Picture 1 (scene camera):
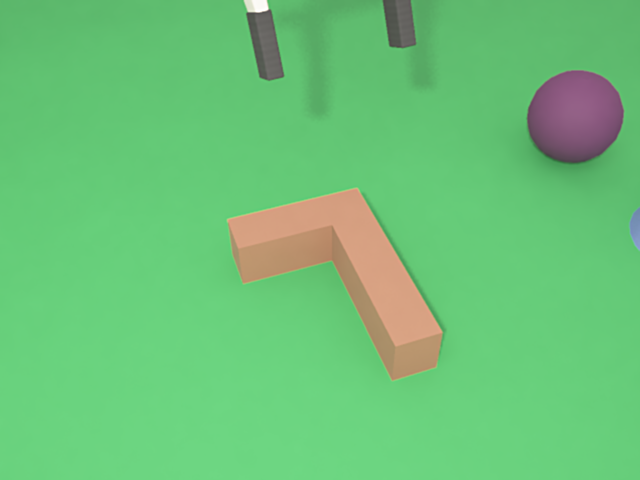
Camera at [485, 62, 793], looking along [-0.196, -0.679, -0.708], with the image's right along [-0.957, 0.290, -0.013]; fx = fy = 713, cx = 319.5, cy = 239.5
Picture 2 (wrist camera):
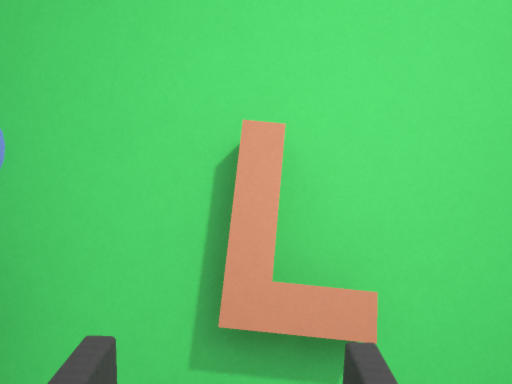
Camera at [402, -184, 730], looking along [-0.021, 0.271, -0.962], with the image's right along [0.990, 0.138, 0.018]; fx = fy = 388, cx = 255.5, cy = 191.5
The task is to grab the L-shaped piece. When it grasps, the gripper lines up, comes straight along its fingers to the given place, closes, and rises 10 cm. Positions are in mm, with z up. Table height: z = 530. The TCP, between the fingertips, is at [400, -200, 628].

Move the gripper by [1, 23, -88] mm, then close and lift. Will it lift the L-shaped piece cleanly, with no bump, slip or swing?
No.

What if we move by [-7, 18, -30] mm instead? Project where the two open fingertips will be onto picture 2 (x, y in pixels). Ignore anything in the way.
[138, 285] and [305, 290]

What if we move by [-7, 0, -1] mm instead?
[91, 357] and [315, 363]
